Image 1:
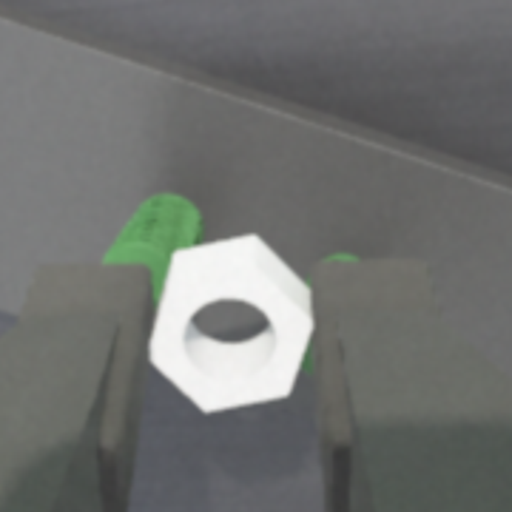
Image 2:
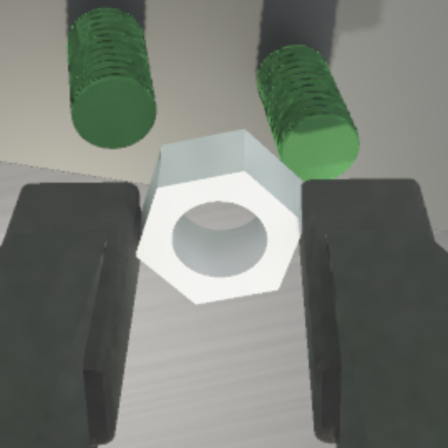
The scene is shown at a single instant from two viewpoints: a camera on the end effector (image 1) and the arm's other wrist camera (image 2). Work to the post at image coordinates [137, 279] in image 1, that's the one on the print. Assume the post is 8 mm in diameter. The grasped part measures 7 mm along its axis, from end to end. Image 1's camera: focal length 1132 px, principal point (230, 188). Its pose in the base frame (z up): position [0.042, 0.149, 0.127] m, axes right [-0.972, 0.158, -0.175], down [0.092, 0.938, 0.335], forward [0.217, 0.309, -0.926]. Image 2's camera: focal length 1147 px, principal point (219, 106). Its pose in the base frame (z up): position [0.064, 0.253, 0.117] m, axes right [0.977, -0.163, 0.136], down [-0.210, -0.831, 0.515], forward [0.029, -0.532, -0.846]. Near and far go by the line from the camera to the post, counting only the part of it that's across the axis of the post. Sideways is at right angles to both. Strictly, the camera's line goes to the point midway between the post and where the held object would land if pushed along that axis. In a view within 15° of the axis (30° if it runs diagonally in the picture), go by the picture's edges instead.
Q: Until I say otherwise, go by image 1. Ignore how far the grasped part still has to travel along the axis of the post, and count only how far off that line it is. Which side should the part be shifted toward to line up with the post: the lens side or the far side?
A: the far side
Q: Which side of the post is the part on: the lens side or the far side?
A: the lens side
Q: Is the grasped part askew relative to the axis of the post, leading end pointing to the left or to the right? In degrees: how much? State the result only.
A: 8° left
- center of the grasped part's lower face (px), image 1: (231, 305)
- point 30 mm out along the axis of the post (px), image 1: (35, 446)
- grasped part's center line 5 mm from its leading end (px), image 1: (230, 330)
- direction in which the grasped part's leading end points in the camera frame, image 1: [0.02, -0.34, 0.94]
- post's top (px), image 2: (320, 150)
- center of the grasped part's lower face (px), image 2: (220, 193)
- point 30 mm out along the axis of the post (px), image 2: (408, 377)
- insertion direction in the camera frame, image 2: [-0.14, -0.52, 0.85]
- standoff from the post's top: 5.0 mm
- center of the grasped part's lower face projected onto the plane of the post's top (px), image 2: (213, 162)
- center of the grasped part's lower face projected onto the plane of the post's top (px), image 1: (240, 283)
